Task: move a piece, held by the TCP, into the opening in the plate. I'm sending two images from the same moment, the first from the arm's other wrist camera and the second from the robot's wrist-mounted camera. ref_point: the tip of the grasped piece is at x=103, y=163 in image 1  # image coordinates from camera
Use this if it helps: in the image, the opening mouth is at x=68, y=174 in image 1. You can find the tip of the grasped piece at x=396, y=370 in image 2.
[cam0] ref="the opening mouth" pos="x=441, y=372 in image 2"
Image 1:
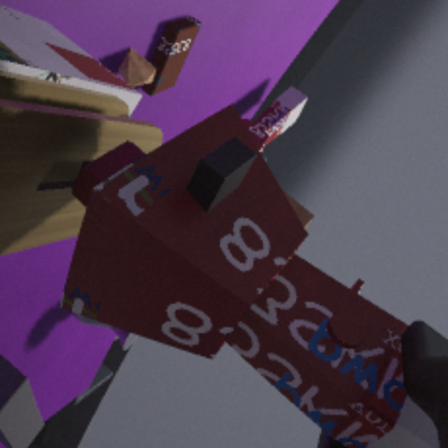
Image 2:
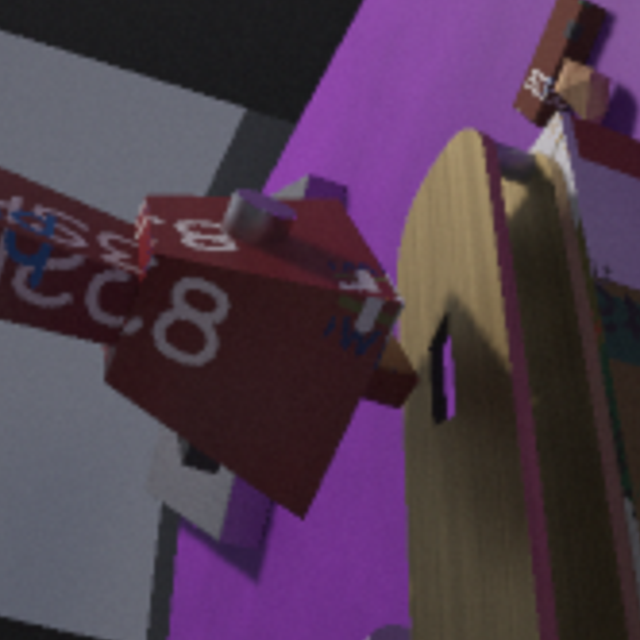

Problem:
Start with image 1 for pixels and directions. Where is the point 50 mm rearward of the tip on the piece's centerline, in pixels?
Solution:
x=313, y=336
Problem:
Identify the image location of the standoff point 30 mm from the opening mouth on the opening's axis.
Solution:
x=191, y=272
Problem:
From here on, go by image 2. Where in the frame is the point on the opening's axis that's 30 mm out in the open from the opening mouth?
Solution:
x=223, y=313
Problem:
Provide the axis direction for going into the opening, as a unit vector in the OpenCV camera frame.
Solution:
[0.91, 0.28, 0.29]
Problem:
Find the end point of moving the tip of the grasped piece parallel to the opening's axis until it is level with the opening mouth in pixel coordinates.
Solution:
x=423, y=377
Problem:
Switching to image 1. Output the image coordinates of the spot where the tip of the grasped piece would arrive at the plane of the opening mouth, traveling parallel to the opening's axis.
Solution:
x=88, y=151
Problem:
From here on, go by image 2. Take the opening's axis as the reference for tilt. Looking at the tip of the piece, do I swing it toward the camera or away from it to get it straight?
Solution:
Toward
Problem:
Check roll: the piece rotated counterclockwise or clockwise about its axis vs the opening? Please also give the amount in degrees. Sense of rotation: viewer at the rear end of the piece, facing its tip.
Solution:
Counterclockwise, 28 degrees
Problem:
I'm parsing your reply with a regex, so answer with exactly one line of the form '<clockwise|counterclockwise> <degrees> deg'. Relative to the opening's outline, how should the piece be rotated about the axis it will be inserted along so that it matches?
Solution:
clockwise 28 deg
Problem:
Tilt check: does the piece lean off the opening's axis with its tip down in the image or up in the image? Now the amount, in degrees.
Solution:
Down, 2 degrees
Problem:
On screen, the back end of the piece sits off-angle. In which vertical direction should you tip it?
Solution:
Down
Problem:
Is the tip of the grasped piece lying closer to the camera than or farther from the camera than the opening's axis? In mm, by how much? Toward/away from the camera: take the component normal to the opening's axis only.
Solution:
Farther, 5.7 mm
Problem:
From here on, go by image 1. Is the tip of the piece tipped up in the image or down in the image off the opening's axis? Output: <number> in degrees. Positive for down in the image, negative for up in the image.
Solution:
-3
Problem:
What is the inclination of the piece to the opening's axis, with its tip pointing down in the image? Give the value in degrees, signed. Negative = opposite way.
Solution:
-3
